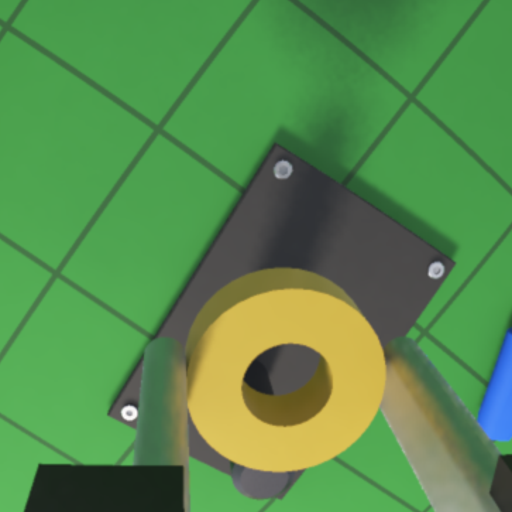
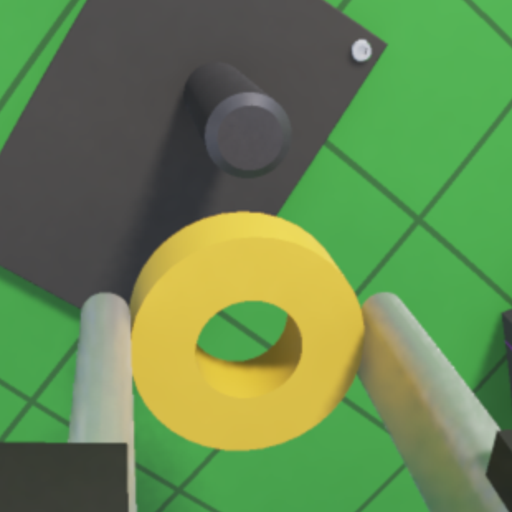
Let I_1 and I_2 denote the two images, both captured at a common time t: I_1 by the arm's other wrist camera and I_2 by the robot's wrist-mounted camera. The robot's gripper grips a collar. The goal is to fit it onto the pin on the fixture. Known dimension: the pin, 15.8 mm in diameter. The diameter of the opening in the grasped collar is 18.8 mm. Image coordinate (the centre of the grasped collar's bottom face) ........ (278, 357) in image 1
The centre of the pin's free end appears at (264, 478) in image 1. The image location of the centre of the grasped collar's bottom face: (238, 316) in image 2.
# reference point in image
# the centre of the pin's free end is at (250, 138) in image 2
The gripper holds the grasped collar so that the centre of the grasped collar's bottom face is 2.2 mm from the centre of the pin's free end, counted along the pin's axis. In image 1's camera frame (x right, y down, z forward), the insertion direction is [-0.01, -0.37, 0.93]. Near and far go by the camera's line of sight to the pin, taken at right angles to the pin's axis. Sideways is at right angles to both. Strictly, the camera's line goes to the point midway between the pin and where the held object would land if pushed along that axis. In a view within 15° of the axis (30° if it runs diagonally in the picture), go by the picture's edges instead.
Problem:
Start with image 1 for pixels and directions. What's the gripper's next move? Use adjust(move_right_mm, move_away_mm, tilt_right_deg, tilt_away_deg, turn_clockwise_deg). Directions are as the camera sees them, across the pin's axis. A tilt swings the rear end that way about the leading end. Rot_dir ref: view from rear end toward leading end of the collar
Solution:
adjust(-10.1, 31.9, 0, 0, 0)
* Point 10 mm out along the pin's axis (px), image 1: (269, 502)
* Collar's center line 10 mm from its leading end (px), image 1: (284, 377)
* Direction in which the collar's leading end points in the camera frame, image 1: [0.00, -0.36, 0.93]
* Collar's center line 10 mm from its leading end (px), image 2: (245, 340)
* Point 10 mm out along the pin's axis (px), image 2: (259, 149)
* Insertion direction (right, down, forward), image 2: [0.01, -0.36, 0.93]
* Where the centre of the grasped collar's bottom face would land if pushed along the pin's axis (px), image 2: (236, 312)
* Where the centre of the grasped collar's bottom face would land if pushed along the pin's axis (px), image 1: (276, 353)
